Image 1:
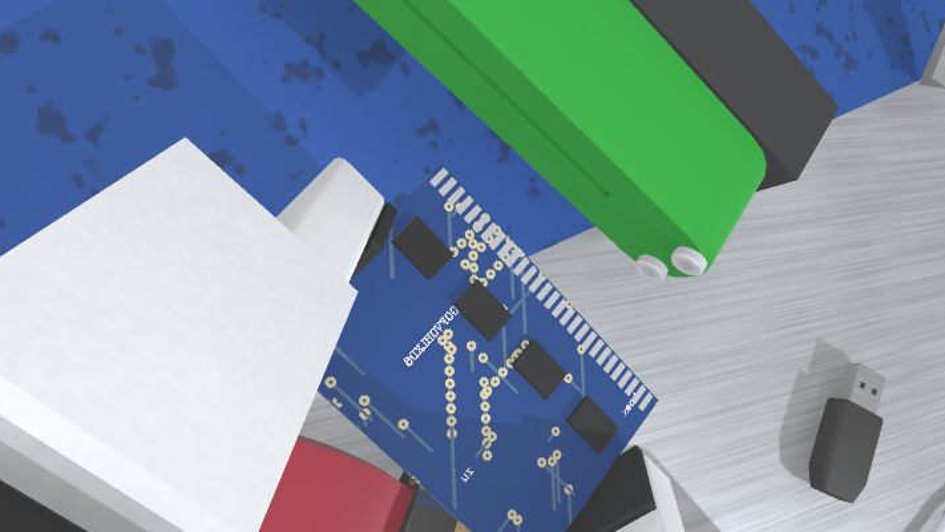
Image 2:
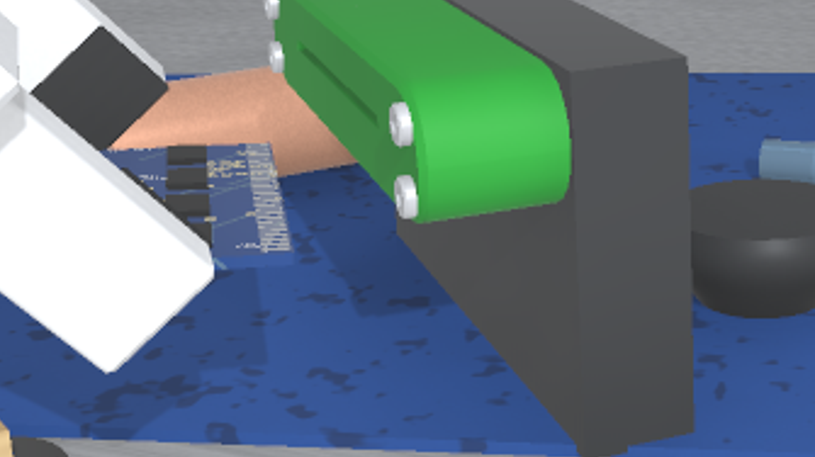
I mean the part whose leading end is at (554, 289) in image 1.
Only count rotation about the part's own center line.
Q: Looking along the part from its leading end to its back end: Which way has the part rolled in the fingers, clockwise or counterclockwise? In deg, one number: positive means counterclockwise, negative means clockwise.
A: -7

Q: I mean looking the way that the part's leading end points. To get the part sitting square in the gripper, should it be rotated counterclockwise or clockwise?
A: clockwise

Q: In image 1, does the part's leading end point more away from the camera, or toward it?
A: away

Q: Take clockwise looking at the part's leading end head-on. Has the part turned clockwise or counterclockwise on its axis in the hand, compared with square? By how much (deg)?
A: clockwise, 7°

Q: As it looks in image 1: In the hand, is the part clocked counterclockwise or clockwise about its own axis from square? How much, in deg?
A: counterclockwise, 7°
